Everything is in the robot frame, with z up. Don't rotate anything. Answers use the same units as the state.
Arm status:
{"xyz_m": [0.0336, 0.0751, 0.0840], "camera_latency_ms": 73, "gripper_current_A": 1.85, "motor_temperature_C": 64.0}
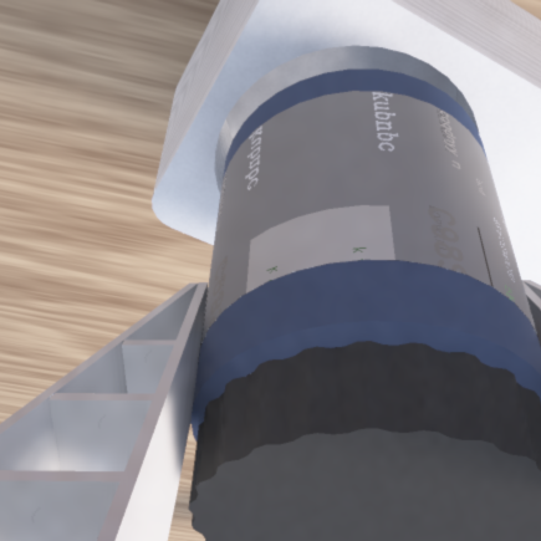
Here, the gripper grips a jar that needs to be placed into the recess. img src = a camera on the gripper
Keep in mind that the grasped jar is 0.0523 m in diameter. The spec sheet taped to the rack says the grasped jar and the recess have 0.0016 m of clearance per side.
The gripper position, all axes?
[0.0336, 0.0751, 0.0840]

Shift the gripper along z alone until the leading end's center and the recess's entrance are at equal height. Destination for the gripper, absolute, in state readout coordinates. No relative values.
[0.0336, 0.0751, 0.0783]

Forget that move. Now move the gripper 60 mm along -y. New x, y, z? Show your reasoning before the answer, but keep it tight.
Now at [0.0336, 0.0751, 0.0840]
Move by [0.0000, -0.0600, 0.0000]
x: 0.0336 + 0.0000 = 0.0336
y: 0.0751 - 0.0600 = 0.0151
z: 0.0840 + 0.0000 = 0.0840
Final answer: [0.0336, 0.0151, 0.0840]
